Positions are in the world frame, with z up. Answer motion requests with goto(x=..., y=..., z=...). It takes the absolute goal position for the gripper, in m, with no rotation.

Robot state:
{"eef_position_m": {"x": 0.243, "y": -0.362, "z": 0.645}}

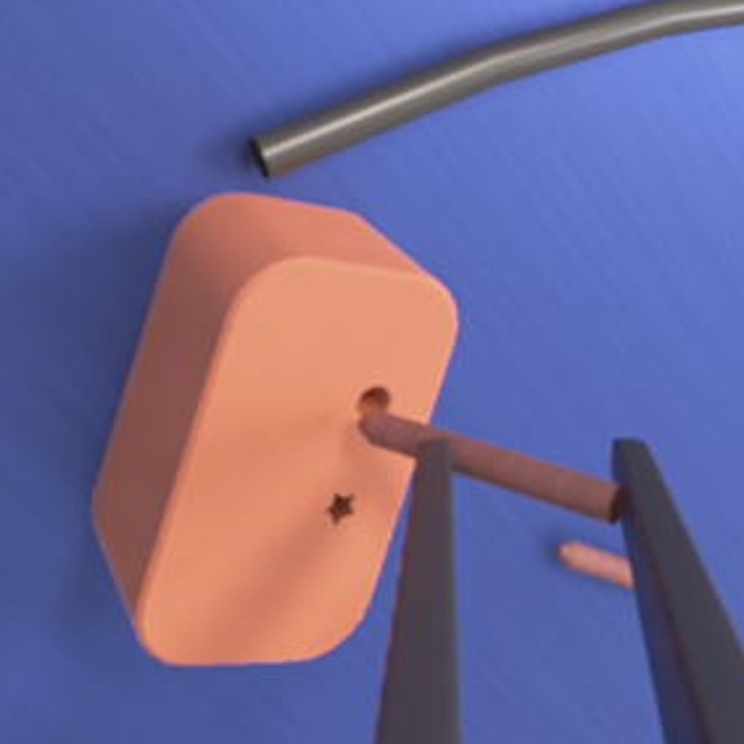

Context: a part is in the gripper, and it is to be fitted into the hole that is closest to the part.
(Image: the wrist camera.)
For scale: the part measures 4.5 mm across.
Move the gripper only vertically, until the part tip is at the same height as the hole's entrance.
goto(x=0.243, y=-0.362, z=0.642)
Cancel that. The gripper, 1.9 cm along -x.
goto(x=0.224, y=-0.362, z=0.645)
